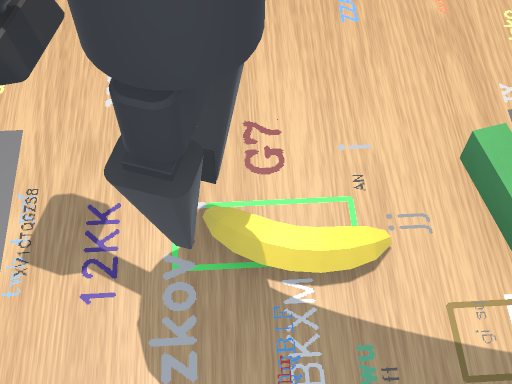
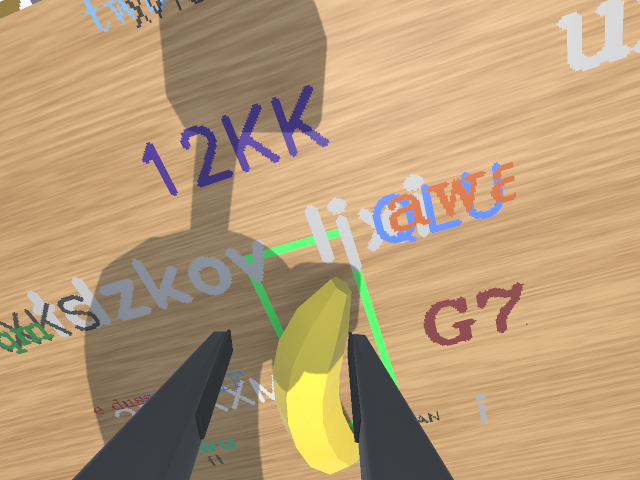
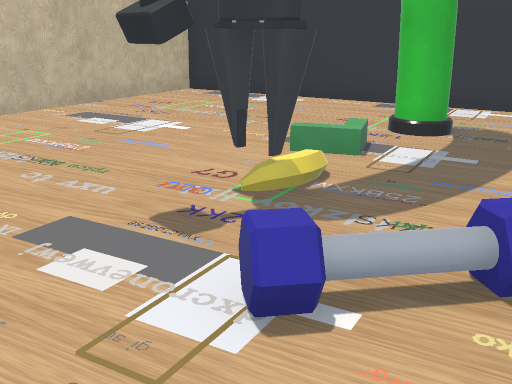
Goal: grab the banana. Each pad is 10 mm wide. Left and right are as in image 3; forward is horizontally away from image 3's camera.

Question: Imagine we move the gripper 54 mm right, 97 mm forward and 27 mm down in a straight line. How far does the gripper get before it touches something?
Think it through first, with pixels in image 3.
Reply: Path of the gripper's tip: (256, 150) to (307, 156)
Height above the table: 39 mm to 12 mm
After 53 mm, a finger hits the banana at (301, 156).
Answer: About 53 mm
